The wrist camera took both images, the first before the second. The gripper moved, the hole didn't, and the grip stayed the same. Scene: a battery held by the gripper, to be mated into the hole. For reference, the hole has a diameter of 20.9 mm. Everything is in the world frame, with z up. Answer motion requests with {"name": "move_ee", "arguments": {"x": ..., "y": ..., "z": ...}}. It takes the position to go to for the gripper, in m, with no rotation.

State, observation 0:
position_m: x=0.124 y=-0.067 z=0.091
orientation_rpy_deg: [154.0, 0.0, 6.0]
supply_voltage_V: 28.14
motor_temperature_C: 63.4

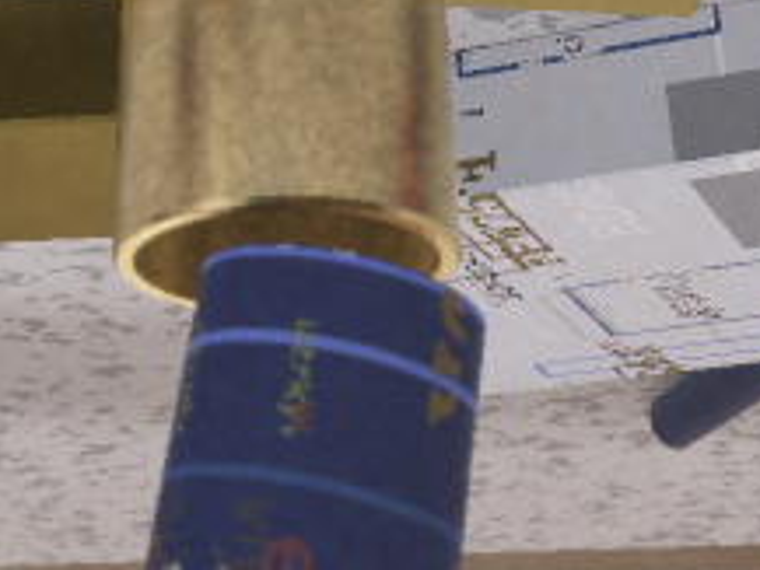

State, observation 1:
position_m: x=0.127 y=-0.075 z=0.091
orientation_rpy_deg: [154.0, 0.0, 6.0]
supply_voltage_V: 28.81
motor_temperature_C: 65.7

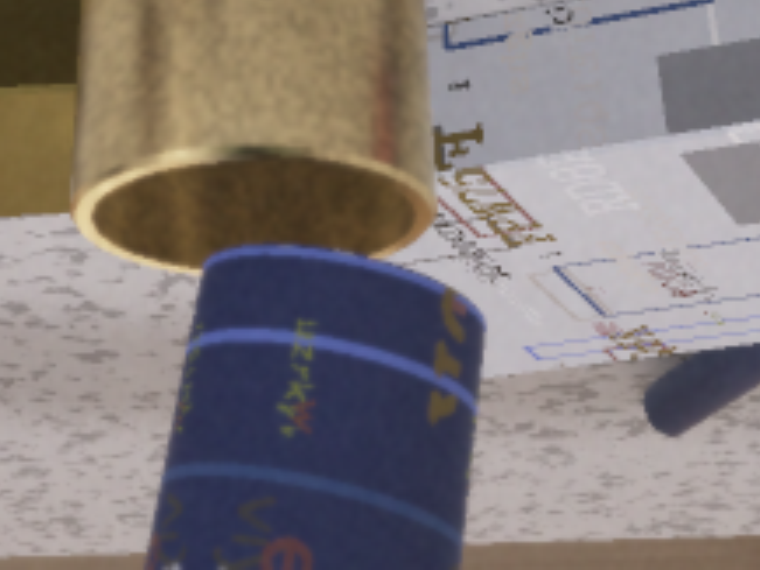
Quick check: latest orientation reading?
[154.0, 0.0, 6.0]

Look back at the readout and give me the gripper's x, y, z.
x=0.127 y=-0.075 z=0.091
